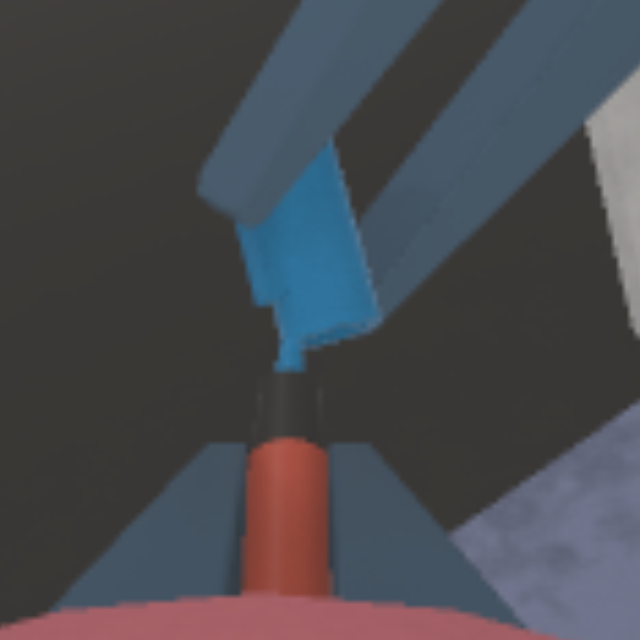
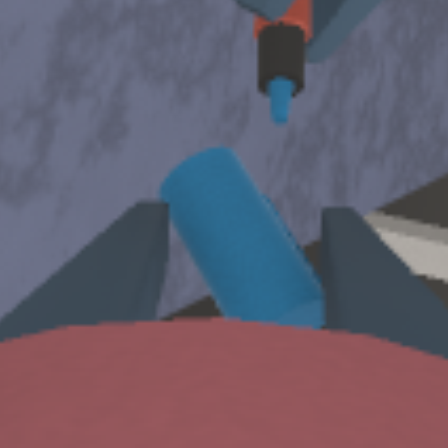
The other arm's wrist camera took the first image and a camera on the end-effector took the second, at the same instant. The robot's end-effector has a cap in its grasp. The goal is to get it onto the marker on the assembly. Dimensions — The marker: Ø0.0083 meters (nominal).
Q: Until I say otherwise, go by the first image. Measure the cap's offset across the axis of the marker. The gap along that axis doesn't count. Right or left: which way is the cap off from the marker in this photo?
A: It's off to the right.

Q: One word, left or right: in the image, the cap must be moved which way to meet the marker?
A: left

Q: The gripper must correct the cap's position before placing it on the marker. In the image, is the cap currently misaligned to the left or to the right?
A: To the right

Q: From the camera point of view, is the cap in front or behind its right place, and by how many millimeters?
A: Behind, 11.1 mm

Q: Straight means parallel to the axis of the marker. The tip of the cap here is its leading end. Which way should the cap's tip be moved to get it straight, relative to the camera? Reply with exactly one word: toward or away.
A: toward

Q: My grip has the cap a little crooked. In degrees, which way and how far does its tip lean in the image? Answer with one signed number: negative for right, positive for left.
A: -15°

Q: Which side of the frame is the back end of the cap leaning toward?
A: Left

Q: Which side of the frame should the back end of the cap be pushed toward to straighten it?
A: Right
